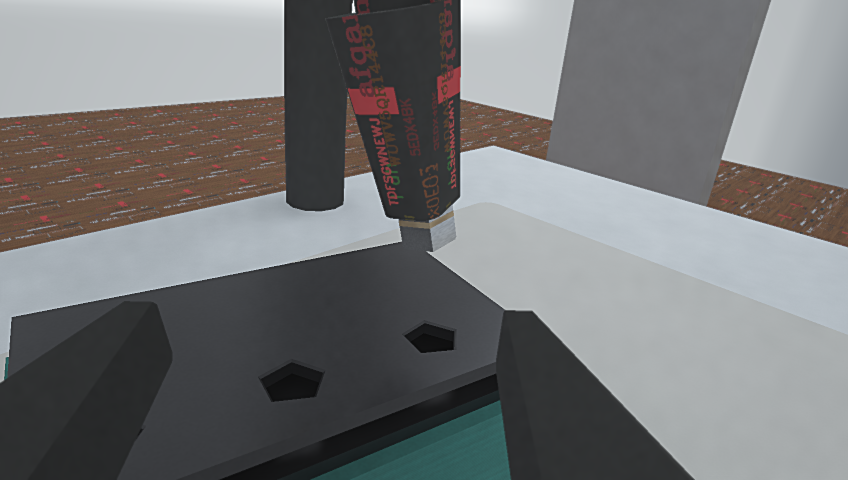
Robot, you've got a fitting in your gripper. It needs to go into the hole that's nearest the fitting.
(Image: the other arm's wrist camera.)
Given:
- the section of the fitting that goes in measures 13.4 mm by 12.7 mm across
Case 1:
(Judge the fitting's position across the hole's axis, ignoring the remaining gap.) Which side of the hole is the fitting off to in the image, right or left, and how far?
Left, 3.1 mm
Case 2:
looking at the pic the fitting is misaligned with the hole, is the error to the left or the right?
to the left
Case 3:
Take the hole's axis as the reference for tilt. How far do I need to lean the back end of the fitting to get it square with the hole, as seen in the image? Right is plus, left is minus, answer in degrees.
11.8°
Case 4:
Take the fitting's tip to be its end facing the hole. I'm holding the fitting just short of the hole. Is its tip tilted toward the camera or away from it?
Away from the camera.
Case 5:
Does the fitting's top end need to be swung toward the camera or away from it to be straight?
The top end needs to be swung away from the camera.
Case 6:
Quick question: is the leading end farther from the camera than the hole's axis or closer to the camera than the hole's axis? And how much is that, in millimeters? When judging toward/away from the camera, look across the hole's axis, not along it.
4.7 mm farther
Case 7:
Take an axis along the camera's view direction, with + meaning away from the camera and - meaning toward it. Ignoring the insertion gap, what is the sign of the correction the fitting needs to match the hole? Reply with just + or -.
-
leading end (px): (428, 240)
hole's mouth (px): (431, 336)
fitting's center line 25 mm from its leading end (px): (414, 142)
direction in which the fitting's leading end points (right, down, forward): [0.13, 0.89, 0.43]
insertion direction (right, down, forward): [-0.08, 0.91, 0.41]
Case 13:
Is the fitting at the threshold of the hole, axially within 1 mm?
no
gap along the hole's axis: 25.1 mm
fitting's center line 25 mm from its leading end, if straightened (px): (437, 141)
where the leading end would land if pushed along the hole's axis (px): (421, 325)
